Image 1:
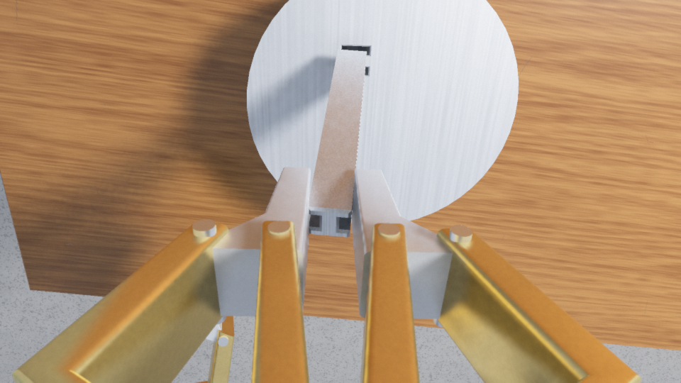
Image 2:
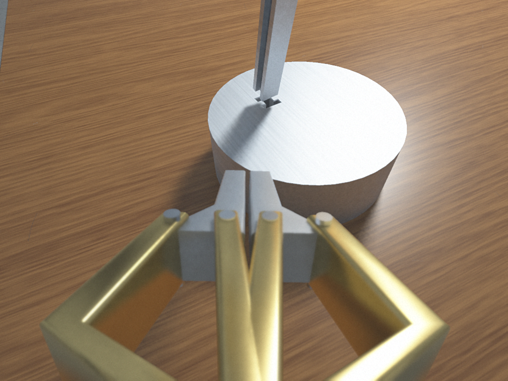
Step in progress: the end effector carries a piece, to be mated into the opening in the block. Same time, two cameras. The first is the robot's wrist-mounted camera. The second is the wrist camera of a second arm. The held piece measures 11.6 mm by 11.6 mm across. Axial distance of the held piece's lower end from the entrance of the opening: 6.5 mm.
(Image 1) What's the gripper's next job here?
Swing the piece's back end 6° to the right and 18° toward the top of the picture, pivoting on its tip. Shift the piece 1.8 mm to the right and 0.6 mm toward the bottom of the picture. Then push it straight in.
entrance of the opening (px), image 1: (355,61)
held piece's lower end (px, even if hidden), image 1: (351,62)
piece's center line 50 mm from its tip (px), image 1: (340,140)
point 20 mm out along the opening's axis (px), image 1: (357,71)
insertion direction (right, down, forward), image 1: [-0.02, -0.47, 0.88]
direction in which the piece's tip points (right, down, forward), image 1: [0.09, -0.72, 0.69]
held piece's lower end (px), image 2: (265,92)
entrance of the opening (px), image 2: (267,100)
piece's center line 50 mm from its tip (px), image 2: (275,26)
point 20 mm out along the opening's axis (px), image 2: (268,72)
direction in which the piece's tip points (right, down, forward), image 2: [-0.06, 0.36, 0.93]
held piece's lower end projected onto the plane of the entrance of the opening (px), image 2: (265,100)
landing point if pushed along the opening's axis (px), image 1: (351,59)
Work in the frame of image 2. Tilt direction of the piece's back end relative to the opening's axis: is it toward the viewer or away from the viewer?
toward
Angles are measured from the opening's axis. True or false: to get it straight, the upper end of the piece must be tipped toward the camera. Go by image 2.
False
